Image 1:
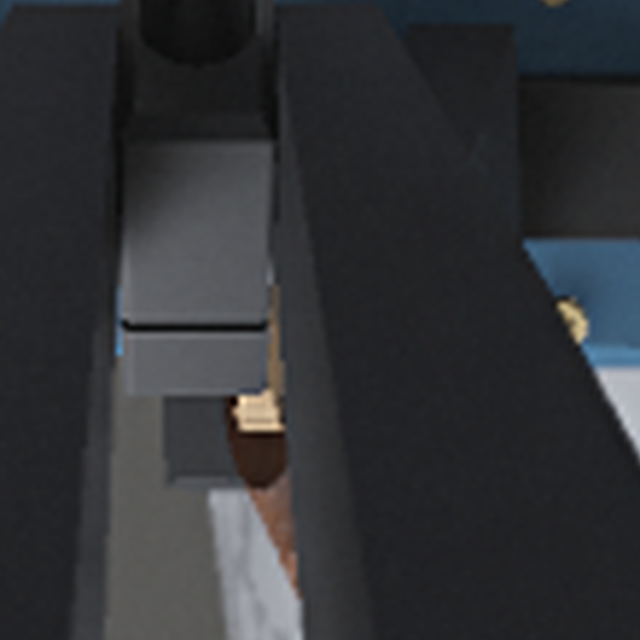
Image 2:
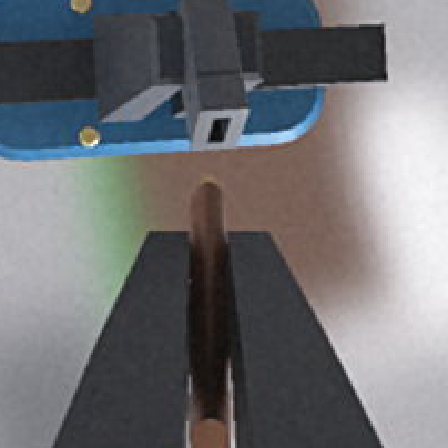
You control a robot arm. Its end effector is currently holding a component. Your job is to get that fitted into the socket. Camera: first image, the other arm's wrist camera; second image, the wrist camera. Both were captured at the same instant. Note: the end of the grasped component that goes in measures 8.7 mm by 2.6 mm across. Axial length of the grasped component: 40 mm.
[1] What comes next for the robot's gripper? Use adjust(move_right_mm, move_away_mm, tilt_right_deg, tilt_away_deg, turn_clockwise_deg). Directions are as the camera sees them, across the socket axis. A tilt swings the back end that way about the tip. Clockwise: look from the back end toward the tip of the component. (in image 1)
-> adjust(-3.9, -4.6, -8, -14, 6)
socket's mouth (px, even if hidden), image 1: [193, 286]
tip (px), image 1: [256, 334]
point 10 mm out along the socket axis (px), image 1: [192, 382]
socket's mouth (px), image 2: [218, 130]
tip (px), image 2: [207, 186]
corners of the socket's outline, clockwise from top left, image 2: [213, 118], [231, 117], [223, 142], [206, 143]
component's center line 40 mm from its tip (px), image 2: [210, 444]
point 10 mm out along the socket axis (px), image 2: [227, 186]
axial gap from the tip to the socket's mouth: 12 mm
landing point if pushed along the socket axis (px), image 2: [197, 119]
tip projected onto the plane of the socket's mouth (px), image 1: [260, 223]
